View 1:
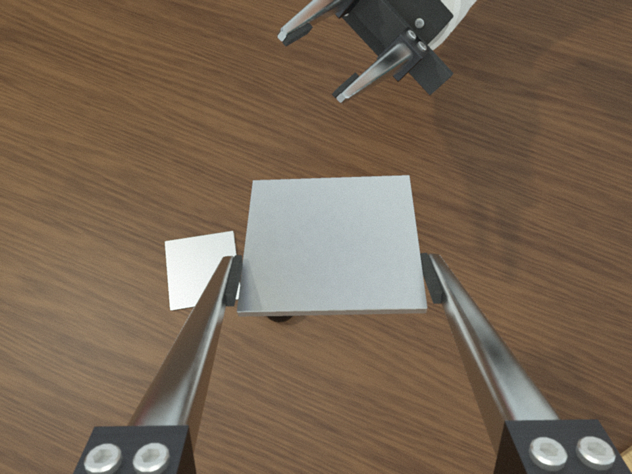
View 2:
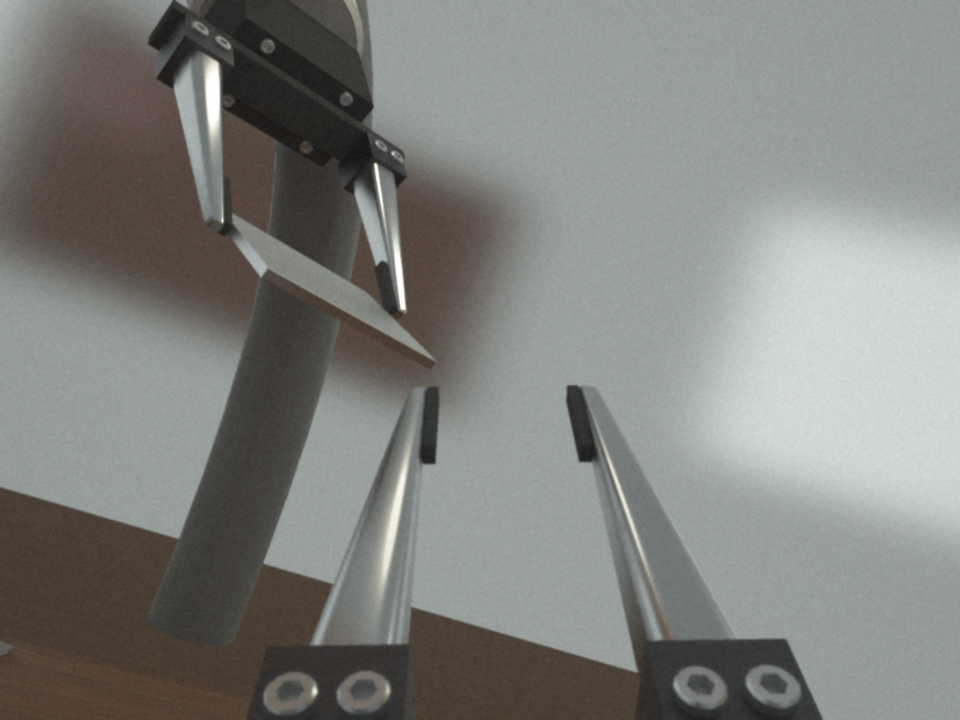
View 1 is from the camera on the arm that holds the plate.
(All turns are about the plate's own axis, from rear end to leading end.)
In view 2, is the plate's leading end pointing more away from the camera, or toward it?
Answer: Toward
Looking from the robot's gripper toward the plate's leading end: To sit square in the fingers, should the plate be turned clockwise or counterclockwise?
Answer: Clockwise
